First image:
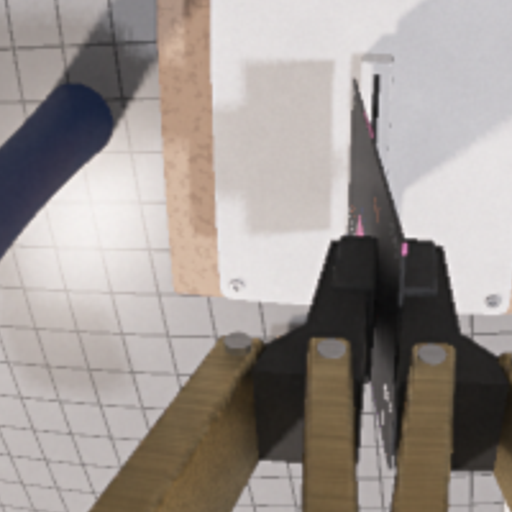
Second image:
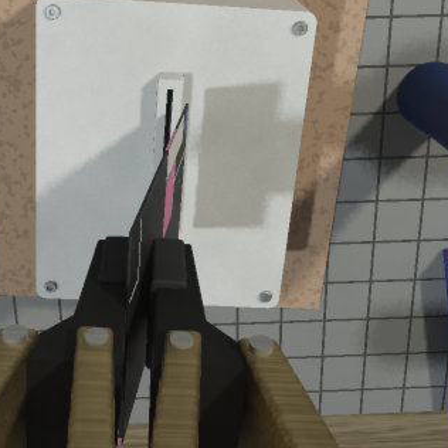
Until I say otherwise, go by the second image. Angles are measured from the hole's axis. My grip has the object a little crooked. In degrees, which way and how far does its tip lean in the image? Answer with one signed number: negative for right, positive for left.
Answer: -9.3°
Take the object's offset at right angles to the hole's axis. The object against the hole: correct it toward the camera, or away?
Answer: toward the camera
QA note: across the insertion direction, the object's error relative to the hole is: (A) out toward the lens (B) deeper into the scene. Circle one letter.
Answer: B
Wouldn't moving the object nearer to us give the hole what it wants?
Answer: Yes
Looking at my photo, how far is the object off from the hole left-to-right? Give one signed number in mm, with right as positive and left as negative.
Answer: +5.5 mm
